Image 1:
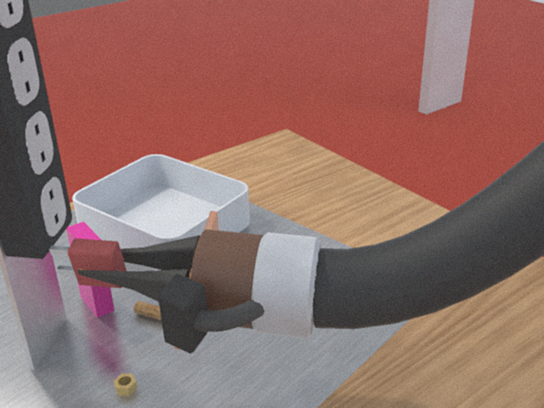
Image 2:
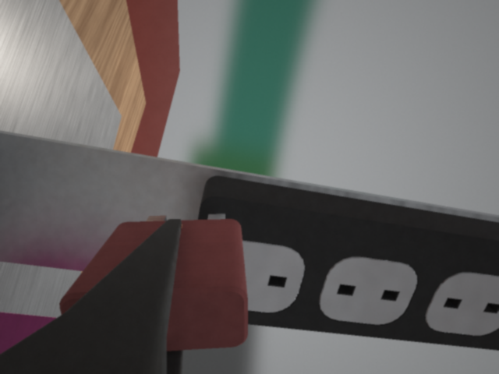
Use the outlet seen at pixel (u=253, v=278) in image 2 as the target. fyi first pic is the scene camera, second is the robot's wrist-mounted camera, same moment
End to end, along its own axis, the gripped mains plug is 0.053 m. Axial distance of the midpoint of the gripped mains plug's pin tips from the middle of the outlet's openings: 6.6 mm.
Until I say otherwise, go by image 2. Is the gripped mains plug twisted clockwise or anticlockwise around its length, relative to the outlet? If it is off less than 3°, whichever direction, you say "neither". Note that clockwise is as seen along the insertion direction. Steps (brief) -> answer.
Across its leading end, its midline runs from (150, 220) to (225, 218)
Matched to the outlet, that would run from (150, 213) to (224, 224)
So it's rolled about 11° anticlockwise
=> anticlockwise
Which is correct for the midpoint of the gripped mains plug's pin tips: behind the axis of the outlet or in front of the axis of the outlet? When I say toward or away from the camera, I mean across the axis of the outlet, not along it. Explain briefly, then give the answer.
Image 2: leading end at (188, 219), outlet at (253, 278)
Image 1: leading end at (54, 260), outlet at (54, 206)
Let g be the gap along the axis, d the offset away from image 2's camera, and s the offset to the right in image 2
s ≈ -27.2 mm
In image 2 it looks -24.6 mm out along the axis: 0.59 g + 0.79 d + 0.13 s = -24.6
In image 1 it looks 3.2 mm out along the axis: 0.9 g + 0.34 d - 0.29 s = 3.2
Solving: g = 6.8 mm, d = -31.7 mm
=> in front
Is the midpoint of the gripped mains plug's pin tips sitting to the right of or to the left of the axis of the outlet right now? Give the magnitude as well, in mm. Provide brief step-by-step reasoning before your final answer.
Leading end at (188, 219), outlet at (253, 278)
Gap along the axis ≈ 6.6 mm
Pushed straight in, it lands at (190, 212)
Its miss has a component of 64.8 px to the left
Scale that way ≈ 2.38 px/mm
Offset = 64.8 / 2.38 = 27.2 mm
=> left, 27.2 mm
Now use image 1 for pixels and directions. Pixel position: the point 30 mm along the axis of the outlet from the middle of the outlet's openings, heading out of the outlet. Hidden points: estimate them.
(90, 209)
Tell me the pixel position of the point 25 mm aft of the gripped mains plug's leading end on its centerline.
(85, 262)
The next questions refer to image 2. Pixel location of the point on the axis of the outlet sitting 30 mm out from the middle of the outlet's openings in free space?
(260, 331)
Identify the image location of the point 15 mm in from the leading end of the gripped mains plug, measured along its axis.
(182, 238)
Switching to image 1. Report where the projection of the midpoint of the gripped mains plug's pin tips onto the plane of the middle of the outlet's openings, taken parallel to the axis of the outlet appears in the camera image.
(46, 259)
